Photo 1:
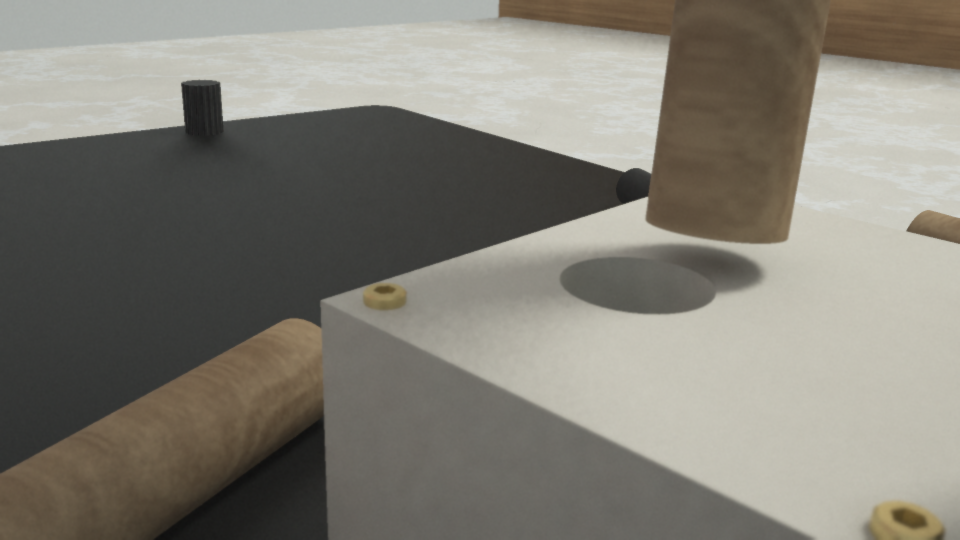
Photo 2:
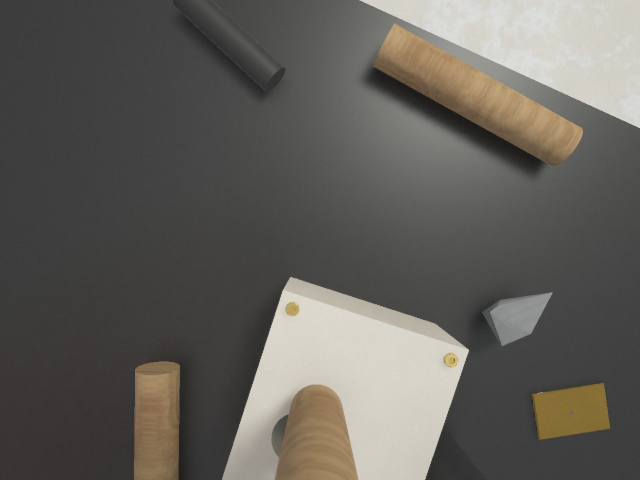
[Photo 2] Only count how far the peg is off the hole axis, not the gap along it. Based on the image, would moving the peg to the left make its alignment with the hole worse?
No

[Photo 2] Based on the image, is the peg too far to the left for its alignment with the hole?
No

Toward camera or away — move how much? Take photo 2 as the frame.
13 mm away from the camera.

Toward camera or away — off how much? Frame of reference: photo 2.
13 mm toward the camera.

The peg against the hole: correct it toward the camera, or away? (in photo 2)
away

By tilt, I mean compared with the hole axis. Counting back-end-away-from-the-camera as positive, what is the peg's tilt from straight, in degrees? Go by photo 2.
-7 degrees

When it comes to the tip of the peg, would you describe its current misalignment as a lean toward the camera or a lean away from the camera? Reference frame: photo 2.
Away

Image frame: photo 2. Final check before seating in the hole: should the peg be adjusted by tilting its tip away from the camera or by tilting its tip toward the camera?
It should be adjusted by tilting its tip 7° toward the camera.
